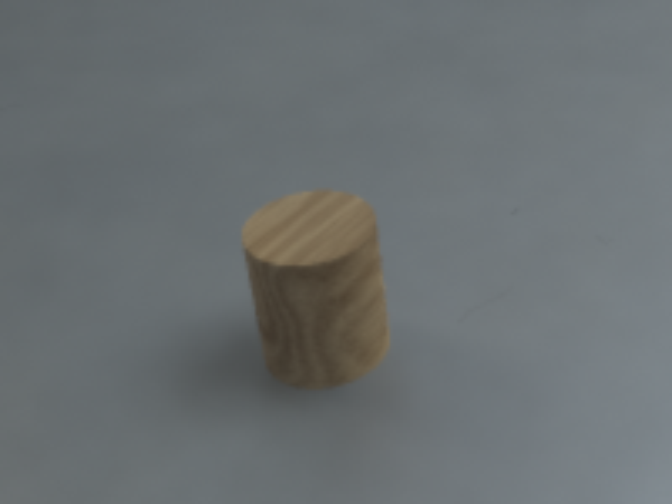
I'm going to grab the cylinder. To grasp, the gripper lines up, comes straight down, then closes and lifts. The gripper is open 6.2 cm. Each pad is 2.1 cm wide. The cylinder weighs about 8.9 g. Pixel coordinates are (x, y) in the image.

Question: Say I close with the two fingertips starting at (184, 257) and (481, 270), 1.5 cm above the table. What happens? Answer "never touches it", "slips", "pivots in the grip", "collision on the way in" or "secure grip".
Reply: secure grip
